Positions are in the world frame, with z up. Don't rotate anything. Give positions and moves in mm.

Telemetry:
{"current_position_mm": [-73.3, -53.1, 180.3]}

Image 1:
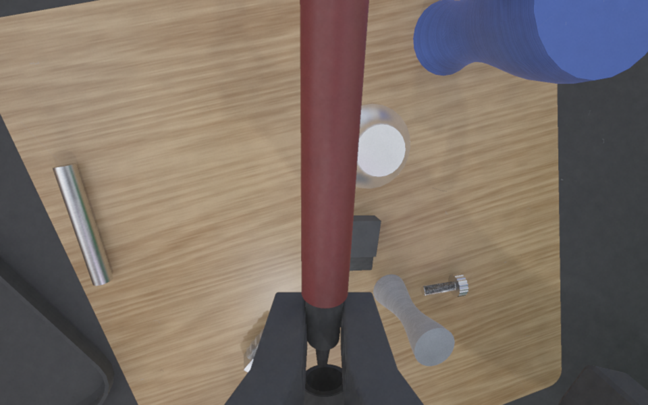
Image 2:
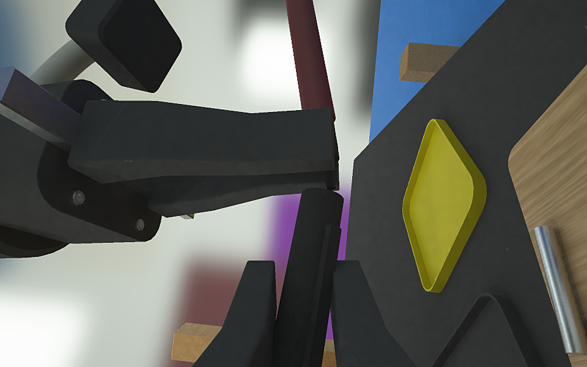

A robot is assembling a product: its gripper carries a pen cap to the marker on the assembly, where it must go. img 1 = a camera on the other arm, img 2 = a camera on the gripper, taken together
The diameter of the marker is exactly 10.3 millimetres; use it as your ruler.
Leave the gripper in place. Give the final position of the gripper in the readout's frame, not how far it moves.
[-73.3, -53.1, 180.3]
